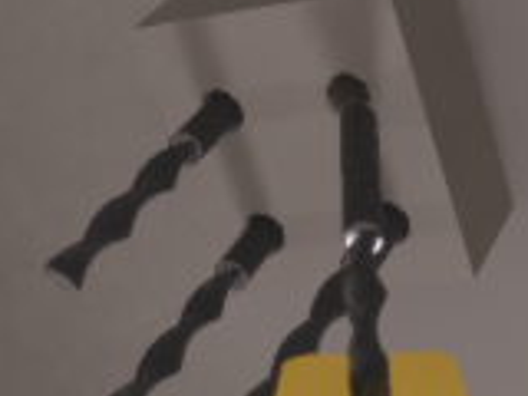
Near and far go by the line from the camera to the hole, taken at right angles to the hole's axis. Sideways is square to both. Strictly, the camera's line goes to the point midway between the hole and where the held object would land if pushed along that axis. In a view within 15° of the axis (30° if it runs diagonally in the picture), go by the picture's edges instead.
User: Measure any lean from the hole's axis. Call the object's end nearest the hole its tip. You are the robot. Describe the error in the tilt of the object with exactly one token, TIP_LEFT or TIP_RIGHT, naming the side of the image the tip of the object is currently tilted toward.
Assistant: TIP_LEFT
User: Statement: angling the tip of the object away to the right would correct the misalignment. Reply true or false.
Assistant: true
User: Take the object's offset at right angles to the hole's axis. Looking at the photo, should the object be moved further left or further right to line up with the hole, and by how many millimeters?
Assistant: Further left, 3 mm
